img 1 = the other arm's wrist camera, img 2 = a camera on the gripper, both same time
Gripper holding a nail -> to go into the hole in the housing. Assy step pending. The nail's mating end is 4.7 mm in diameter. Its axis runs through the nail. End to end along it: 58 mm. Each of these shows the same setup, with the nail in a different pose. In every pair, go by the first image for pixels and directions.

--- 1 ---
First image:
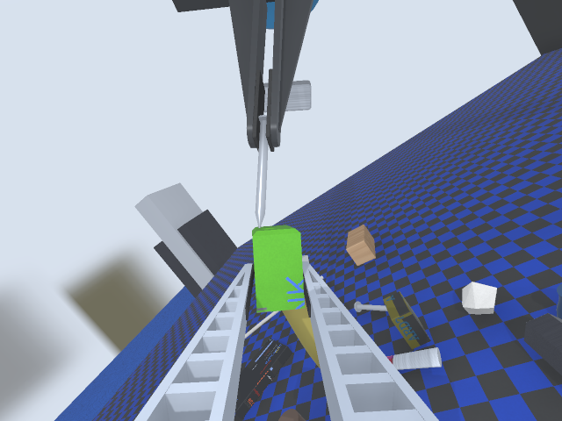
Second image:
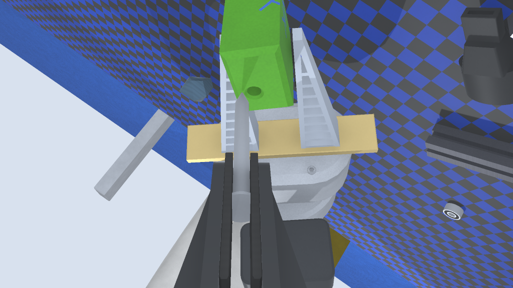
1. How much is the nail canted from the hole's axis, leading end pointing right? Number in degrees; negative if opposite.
-6

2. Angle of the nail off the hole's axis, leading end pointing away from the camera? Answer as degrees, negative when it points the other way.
-17

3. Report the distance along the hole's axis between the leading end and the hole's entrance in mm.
0 mm

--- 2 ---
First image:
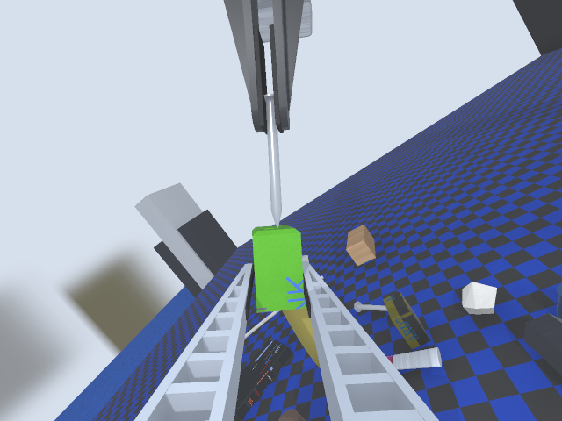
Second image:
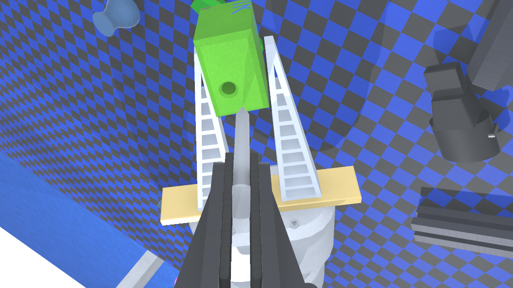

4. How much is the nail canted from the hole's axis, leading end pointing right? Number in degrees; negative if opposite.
-1

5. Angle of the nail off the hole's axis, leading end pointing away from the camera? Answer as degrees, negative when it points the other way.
-6

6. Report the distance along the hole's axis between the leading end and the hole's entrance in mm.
1 mm

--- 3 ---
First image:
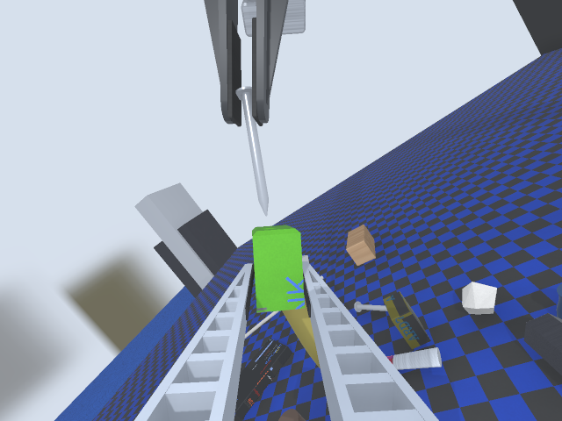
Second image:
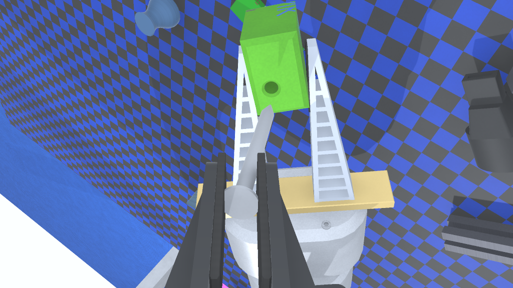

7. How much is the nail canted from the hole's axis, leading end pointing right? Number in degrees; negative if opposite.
6

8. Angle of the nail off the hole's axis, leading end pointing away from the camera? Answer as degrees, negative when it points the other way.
-5

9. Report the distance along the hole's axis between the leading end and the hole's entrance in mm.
6 mm
